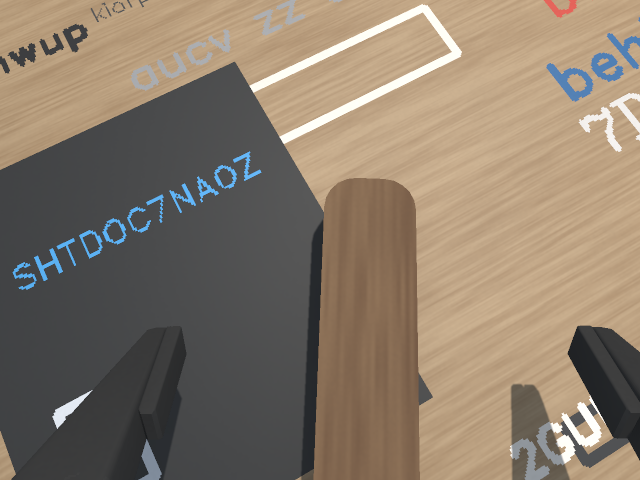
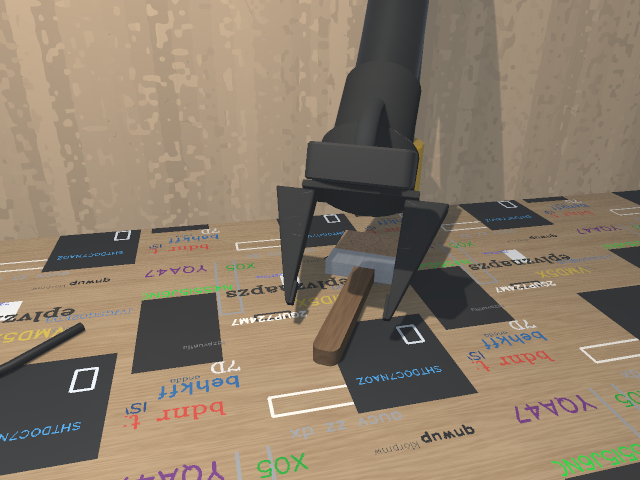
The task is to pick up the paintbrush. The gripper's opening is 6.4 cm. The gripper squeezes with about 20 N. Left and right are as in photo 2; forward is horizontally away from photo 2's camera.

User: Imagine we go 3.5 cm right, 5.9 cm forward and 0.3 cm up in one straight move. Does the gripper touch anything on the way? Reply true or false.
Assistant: false
